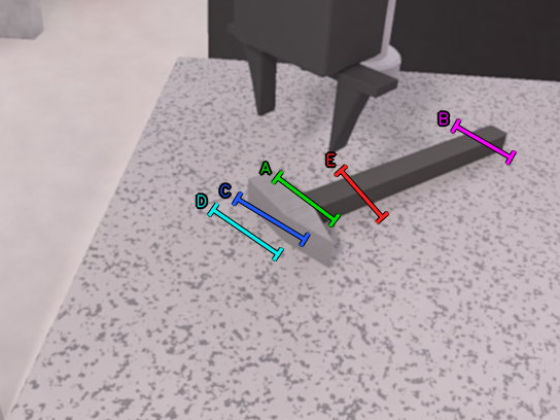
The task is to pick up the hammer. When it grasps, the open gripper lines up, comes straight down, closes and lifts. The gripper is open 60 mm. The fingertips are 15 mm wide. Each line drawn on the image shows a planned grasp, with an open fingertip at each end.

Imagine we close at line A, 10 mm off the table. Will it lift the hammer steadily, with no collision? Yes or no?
Yes
